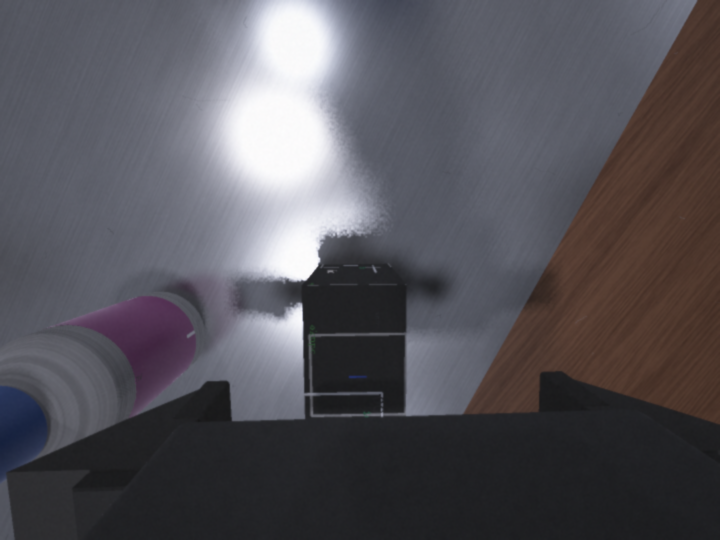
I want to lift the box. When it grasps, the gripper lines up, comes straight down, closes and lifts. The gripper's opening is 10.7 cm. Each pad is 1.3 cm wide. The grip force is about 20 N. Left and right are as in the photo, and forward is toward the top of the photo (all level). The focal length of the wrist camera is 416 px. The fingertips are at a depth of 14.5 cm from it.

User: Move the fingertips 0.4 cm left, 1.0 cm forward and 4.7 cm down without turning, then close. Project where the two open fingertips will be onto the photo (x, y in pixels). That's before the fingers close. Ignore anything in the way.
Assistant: [251, 336] and [485, 329]

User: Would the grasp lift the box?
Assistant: Yes.

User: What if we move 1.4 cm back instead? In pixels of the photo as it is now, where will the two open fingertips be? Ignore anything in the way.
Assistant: [233, 440] and [537, 431]

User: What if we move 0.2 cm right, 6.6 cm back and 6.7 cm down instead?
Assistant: [277, 468] and [480, 461]
